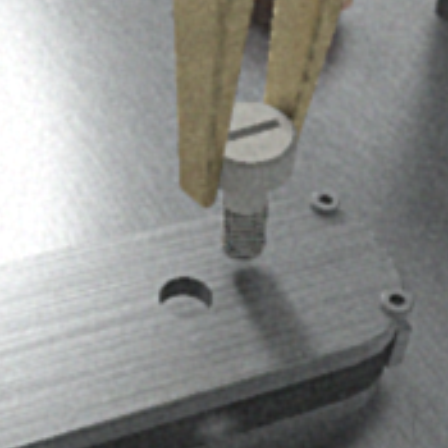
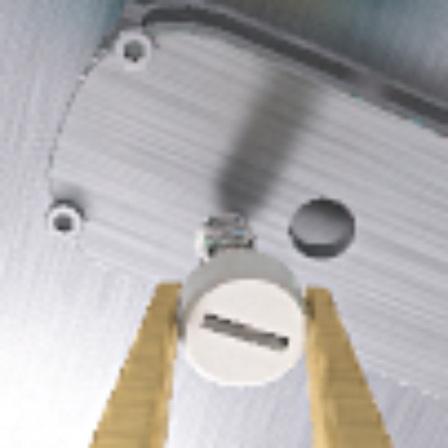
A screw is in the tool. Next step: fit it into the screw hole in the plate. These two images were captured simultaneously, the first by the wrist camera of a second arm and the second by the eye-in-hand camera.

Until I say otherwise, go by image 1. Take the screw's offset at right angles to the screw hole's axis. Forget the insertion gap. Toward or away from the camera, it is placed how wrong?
Too far away from the camera

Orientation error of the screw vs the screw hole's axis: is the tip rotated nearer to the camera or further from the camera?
further

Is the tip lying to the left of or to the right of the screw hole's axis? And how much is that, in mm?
8.7 mm right

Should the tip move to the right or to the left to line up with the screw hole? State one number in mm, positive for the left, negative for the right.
8.7

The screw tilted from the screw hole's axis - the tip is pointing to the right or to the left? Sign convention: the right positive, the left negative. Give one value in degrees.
3

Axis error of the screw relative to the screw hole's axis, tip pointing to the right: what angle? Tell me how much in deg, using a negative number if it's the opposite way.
3
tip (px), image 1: [242, 245]
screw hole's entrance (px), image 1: [185, 296]
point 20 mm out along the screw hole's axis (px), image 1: [193, 211]
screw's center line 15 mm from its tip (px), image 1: [245, 186]
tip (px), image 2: [224, 238]
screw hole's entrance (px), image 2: [322, 229]
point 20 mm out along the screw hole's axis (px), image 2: [332, 294]
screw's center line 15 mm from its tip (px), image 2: [235, 285]
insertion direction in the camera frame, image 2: [0.01, -0.39, 0.92]
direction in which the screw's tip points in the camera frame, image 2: [-0.09, -0.37, 0.92]
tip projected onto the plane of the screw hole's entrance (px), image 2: [225, 227]
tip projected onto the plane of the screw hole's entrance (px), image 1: [240, 259]
